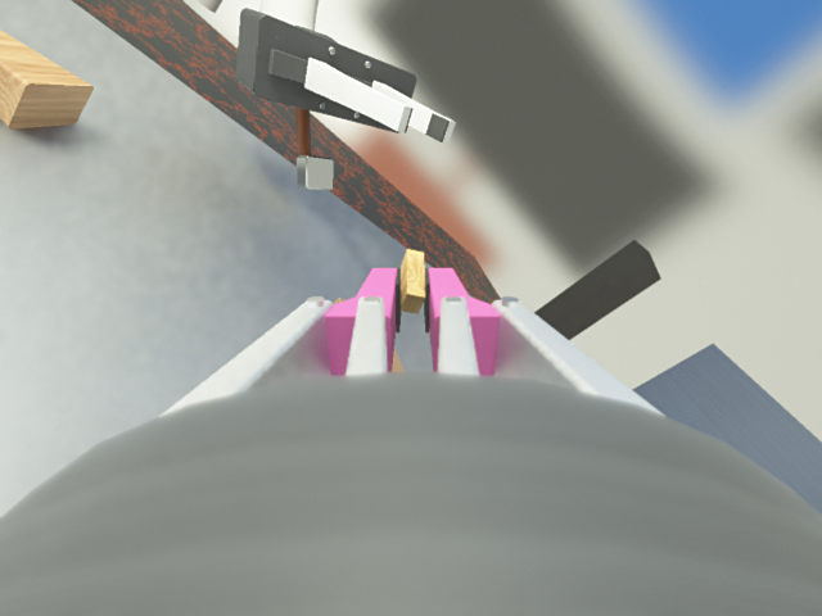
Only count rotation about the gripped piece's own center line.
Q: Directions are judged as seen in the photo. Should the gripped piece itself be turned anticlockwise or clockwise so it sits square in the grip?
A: Anticlockwise

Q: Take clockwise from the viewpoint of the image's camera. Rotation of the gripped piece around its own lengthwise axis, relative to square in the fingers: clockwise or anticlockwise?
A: Clockwise

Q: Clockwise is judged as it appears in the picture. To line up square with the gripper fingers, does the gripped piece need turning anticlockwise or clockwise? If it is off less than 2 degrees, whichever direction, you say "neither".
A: Anticlockwise

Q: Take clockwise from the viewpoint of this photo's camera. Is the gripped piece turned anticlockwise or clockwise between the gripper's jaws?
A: Clockwise
